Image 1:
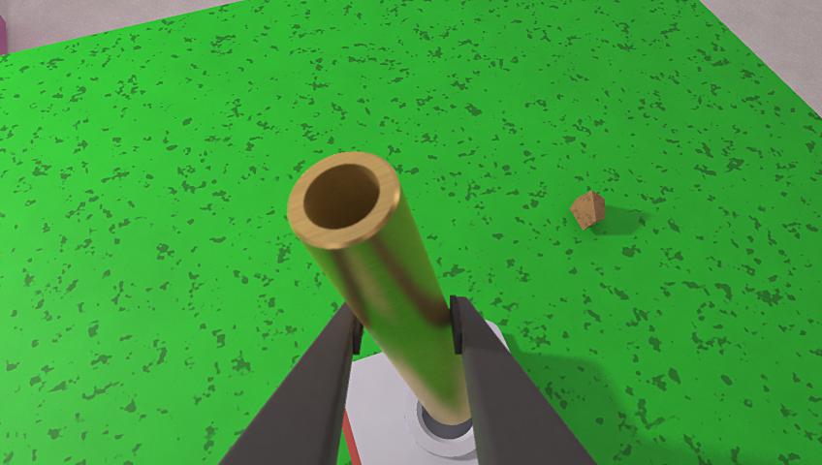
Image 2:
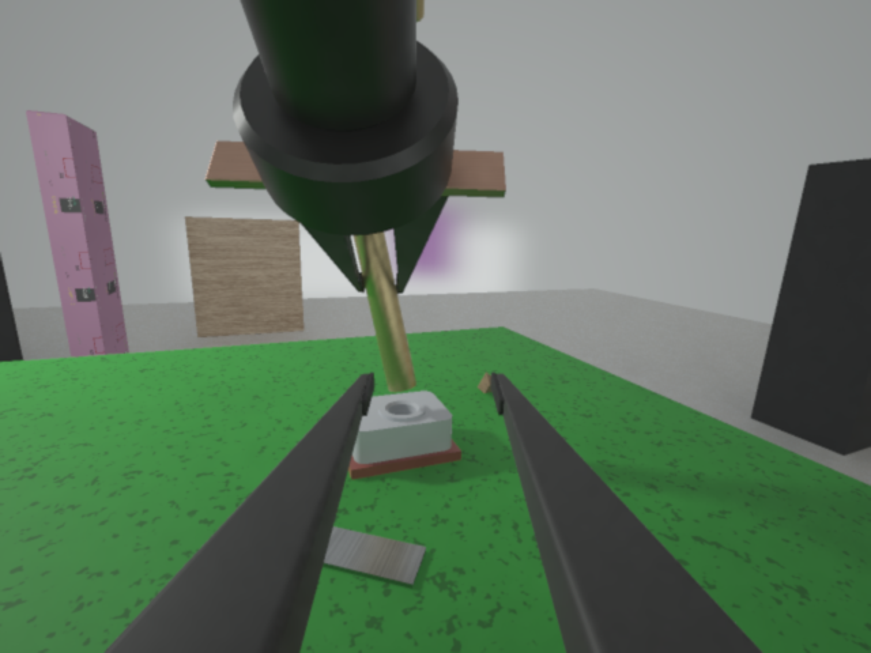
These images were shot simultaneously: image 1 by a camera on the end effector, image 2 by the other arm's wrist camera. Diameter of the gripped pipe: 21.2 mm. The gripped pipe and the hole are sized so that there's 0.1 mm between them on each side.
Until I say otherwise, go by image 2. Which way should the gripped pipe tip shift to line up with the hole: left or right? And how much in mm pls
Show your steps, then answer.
Lower end at (402, 385), hole at (402, 407)
Gap along the axis ≈ 16.8 mm
Pushed straight in, it lands at (402, 407)
Its miss has a component of 0.1 px right
Scale that way ≈ 1.35 px/mm
Offset = 0.1 / 1.35 = 0.1 mm
=> Left, 0.1 mm
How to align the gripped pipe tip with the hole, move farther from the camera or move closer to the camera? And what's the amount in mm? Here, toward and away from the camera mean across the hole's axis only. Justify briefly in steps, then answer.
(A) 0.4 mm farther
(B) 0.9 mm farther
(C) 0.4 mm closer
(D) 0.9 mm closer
Image 2: lower end at (402, 385), hole at (402, 407)
Image 1: lower end at (451, 395), hole at (448, 409)
Let g be the gap along the axis, d the offset away from image 2's camera, and s the offset to the right in image 2
s ≈ 0.1 mm
In image 2 it looks 15.6 mm out along the axis: 0.91 g + 0.42 d = 15.6
In image 1 it looks 5.2 mm out along the axis: 0.26 g + 0.92 d + 0.31 s = 5.2
Solving: g = 16.7 mm, d = 0.9 mm
=> D
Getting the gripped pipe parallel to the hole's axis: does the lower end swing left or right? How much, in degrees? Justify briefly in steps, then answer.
Lower end at (402, 385)
50 mm back along its center line: (388, 320)
If it were straight, that would be at (403, 319)
The difference has a component of 15.4 px left
At about 1.42 px/mm, that's 15.4 / 1.42 = 10.8 mm
Its tail end leans asin(10.8 / 50) = 12° that way, so its lower end points right
=> Left, 12°
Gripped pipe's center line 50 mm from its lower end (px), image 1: (425, 348)
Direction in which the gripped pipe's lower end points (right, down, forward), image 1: [0.21, 0.52, 0.83]
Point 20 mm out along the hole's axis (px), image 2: (402, 382)
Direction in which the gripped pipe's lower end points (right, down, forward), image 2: [0.19, 0.95, 0.24]
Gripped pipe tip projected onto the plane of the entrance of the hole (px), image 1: (448, 407)
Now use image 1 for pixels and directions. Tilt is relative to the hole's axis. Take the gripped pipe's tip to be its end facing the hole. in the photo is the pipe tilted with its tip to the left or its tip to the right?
right
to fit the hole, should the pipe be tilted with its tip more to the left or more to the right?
left
